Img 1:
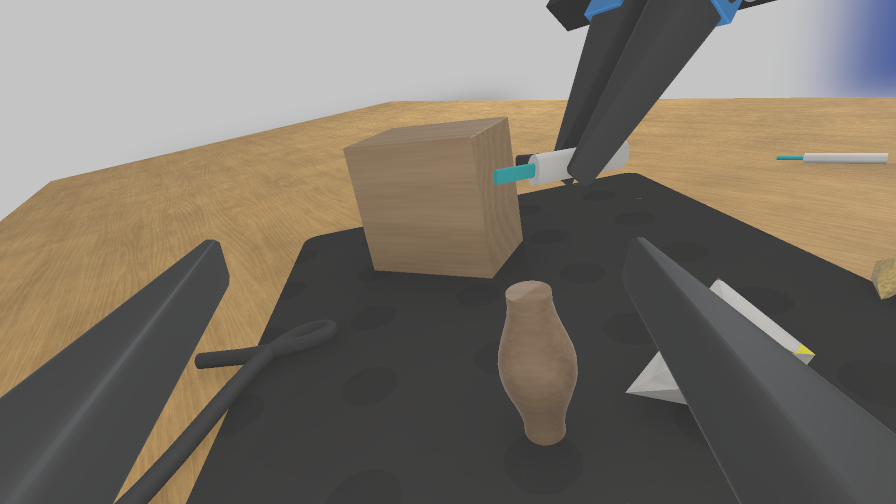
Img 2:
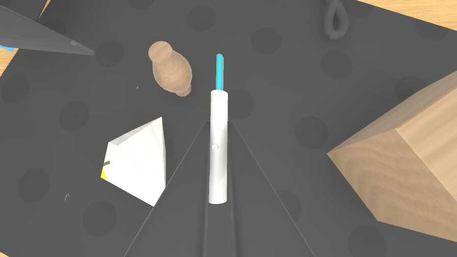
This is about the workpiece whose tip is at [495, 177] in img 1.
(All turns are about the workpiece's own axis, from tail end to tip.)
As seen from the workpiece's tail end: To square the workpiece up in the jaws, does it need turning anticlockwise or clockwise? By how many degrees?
Clockwise, 14°
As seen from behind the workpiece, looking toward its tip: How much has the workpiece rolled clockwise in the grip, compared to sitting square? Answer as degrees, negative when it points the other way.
-14
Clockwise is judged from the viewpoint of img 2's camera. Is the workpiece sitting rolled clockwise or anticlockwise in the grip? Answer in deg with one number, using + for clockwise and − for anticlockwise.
-14
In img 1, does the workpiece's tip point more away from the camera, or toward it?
Toward
